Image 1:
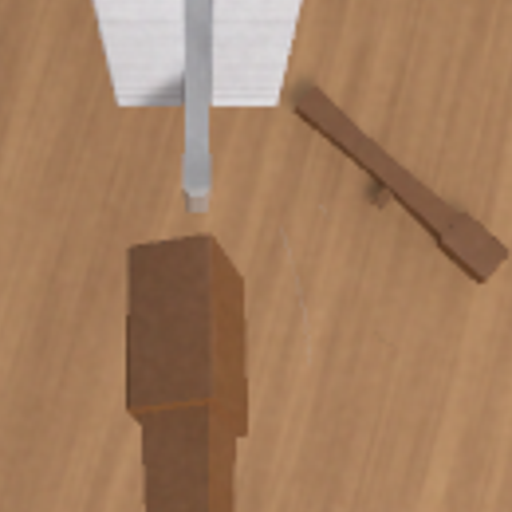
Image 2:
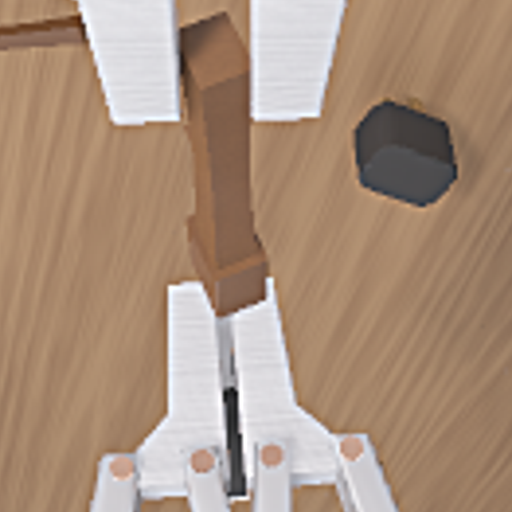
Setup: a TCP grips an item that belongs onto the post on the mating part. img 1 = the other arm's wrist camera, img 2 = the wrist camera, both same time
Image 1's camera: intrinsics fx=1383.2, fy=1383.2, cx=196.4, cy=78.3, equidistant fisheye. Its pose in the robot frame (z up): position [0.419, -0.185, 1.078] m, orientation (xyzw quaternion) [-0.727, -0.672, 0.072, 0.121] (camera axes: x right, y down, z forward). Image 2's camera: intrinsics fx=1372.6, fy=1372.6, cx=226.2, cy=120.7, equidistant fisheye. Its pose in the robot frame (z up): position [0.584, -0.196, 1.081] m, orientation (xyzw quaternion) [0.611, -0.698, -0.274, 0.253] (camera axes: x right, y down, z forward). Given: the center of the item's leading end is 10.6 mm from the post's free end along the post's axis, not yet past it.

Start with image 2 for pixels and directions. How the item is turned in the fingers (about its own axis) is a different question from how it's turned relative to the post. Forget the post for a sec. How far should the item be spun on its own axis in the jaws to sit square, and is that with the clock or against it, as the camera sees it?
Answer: 22 degrees with the clock
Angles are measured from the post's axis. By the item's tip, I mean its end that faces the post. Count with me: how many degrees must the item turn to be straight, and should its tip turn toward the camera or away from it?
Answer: 2 degrees, toward the camera.
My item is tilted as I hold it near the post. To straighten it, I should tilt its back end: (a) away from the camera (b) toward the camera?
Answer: a
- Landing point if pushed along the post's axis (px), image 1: (187, 179)
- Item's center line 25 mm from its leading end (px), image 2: (225, 224)
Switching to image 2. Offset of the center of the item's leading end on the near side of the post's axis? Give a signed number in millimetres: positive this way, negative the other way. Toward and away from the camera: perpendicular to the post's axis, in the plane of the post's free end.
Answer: 6.3
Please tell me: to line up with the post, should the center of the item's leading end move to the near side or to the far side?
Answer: Far side
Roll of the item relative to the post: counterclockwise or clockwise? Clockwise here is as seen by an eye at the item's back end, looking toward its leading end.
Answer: Counterclockwise
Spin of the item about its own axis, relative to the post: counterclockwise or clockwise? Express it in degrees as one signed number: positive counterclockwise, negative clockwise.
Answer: 18
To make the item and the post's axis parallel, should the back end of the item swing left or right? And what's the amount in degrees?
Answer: 1° right
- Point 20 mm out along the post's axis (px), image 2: (219, 225)
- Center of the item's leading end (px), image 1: (187, 262)
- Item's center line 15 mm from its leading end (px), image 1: (188, 387)
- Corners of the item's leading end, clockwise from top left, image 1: (125, 245), (211, 231), (245, 279), (164, 291)
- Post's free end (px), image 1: (196, 204)
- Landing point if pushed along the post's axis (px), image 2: (229, 302)
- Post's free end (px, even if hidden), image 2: (221, 271)
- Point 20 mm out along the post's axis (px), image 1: (196, 362)
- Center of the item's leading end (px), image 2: (229, 280)
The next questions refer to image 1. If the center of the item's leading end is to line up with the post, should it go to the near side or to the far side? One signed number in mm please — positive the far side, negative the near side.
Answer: 6.4
